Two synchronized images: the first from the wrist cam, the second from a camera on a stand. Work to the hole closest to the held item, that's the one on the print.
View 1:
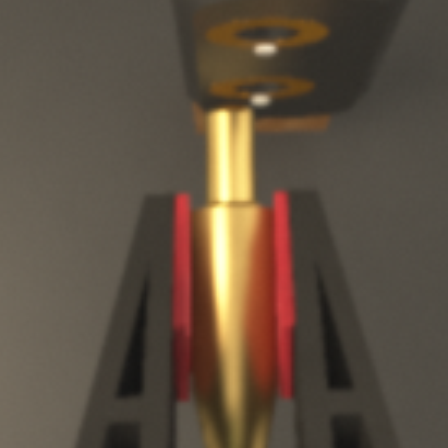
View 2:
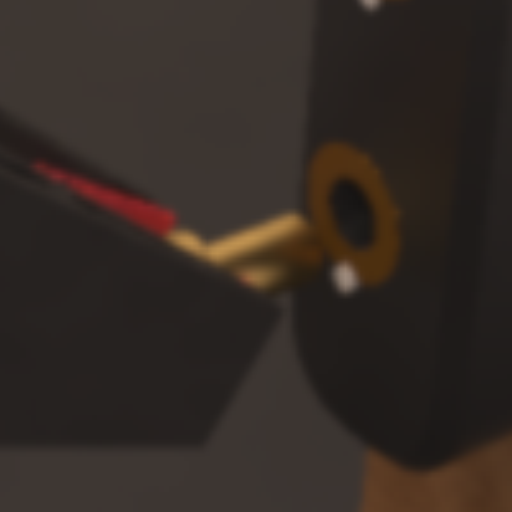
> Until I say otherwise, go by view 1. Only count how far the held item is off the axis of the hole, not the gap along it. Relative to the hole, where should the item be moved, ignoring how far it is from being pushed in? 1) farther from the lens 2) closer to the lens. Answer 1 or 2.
2

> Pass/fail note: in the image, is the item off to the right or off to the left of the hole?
Off to the left

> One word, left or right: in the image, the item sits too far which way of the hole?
left
